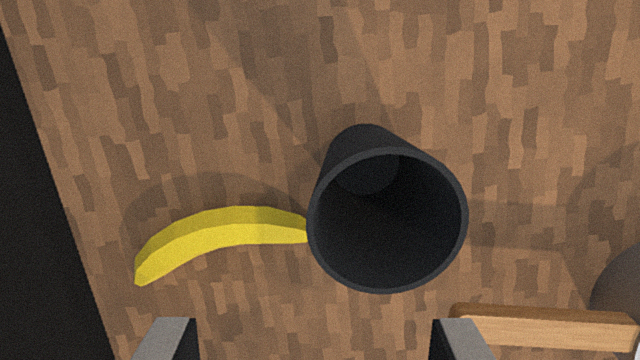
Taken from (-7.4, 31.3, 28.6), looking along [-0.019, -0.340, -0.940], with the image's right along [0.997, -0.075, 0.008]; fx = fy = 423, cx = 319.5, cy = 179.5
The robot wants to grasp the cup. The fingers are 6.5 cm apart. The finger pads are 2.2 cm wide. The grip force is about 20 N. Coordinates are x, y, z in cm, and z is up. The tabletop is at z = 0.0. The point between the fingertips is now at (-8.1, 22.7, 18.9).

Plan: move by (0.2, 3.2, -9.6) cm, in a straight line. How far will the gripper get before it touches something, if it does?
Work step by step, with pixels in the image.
Path of the gripper's tip: (314, 349) to (314, 150)
Height above the table: 18.9 cm to 9.3 cm
After 9.2 cm, a finger hits the cup at (388, 153).
Answer: About 9.2 cm
